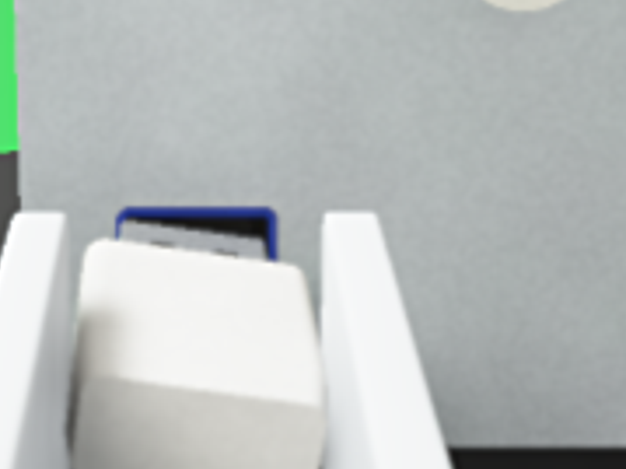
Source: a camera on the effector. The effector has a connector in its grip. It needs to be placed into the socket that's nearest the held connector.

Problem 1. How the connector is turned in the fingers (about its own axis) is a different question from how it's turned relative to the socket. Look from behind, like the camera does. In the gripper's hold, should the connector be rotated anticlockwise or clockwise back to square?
It should be rotated anticlockwise by 9 degrees.
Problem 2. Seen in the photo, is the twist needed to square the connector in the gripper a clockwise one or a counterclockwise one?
It's a counterclockwise twist.
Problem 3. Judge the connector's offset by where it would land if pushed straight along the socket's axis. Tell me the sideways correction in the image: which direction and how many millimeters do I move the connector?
Right, 0.7 mm
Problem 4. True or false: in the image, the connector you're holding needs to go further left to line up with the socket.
False
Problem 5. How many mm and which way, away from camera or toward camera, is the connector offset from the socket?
1.3 mm toward the camera.
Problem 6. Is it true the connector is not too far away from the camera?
Yes
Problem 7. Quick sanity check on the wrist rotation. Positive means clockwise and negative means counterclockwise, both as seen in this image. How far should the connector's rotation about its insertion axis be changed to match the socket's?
-9°
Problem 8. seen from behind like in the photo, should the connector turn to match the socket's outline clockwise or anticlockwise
anticlockwise
